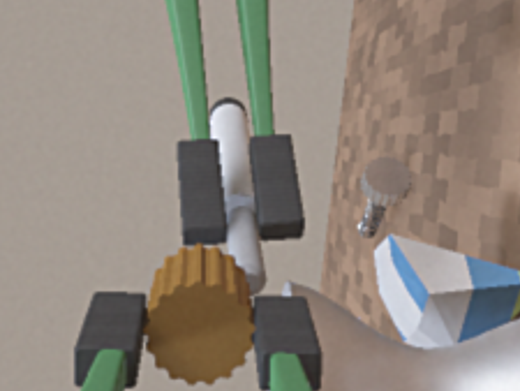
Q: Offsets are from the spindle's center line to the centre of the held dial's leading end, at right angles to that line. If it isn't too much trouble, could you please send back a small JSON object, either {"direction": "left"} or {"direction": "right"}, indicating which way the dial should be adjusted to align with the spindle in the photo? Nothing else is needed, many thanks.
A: {"direction": "right"}
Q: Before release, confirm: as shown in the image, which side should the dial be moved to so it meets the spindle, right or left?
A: Right
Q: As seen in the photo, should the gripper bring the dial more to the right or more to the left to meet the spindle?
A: It should bring it more to the right.
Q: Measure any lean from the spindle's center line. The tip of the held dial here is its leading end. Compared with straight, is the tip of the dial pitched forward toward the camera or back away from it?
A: The tip is pitched back away from the camera.
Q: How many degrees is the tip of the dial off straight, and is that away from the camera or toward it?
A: 5°, away from the camera
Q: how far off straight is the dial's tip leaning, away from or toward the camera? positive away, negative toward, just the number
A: +5°
